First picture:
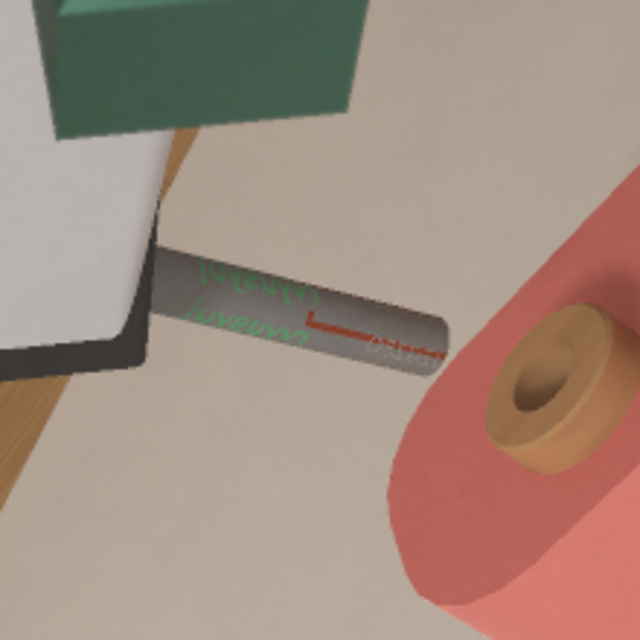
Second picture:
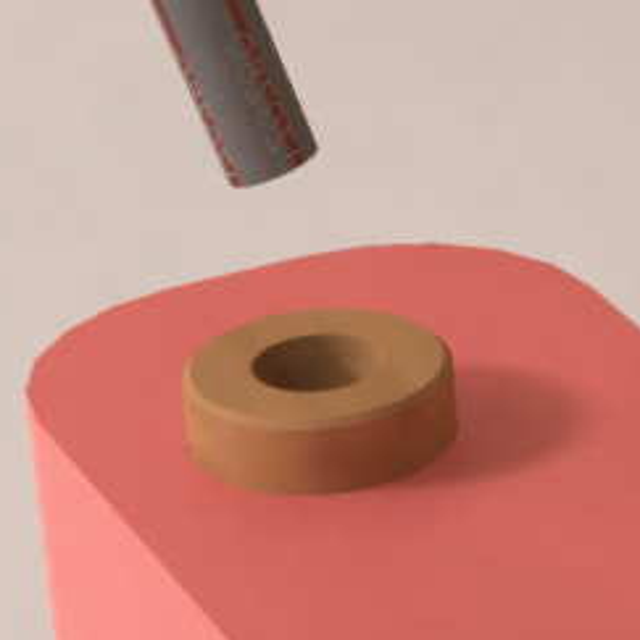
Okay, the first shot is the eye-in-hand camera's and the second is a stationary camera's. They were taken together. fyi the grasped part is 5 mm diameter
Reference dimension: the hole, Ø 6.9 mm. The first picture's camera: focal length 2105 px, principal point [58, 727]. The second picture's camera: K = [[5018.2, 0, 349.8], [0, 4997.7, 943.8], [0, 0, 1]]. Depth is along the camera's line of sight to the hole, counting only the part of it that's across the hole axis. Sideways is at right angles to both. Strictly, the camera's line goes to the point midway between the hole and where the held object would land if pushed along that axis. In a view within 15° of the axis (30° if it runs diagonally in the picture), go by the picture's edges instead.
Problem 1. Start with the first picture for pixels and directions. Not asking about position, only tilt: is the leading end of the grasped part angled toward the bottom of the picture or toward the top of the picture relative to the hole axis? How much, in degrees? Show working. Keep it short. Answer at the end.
Leading end at [430, 346]
20 mm back along its center line: [226, 296]
If it were straight, that would be at [242, 218]
The difference has a component of 72.5 px toward the bottom of the picture
At about 13.29 px/mm, that's 72.5 / 13.29 = 5.5 mm
Its tail end leans asin(5.5 / 20) = 16° that way, so its leading end points toward the top of the picture
Answer: Up, 16°

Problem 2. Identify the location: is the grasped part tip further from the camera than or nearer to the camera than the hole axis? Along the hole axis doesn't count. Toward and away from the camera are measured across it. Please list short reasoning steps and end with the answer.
The first picture: leading end at [430, 346], hole at [543, 375]
The second picture: leading end at [273, 165], hole at [316, 362]
Let g be the gap along the axis, d the offset away from the first picture's camera, and s the offset downward in the first picture
s ≈ 3.2 mm
In the first picture it looks 8.8 mm out along the axis: 0.85 g + 0.52 d - 0.01 s = 8.8
In the second picture it looks -1.3 mm across the axis (right is positive): 0.79 d - 0.61 s = -1.3
Solving: g = 9.9 mm, d = 0.8 mm
Answer: Further

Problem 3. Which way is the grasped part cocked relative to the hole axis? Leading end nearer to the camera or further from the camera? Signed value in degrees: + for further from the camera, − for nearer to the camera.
+10
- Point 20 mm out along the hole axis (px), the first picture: [364, 251]
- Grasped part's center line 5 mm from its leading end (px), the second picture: [236, 77]
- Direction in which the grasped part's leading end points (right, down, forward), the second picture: [0.38, 0.83, 0.40]
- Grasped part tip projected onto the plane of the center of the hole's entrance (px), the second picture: [289, 340]
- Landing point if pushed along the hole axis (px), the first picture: [516, 405]
